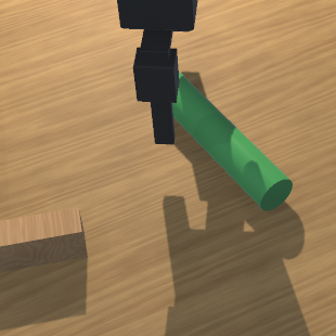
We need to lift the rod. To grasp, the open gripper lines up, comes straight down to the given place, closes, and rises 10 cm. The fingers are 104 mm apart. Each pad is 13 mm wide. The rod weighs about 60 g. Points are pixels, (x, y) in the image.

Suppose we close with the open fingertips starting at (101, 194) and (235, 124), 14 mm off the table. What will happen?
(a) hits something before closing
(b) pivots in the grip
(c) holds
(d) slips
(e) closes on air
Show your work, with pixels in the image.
Way in: clear.
The fingers overlap it by 12 mm from their tips.
Width at the pads: 24 mm
Once gripped, the pads press on it about 5° from head-on.
Weight: about 60 g
Center of mass: (217, 135), 0 mm horizontally from the middle of where it's gripped
The pads can hold that.
Answer: c
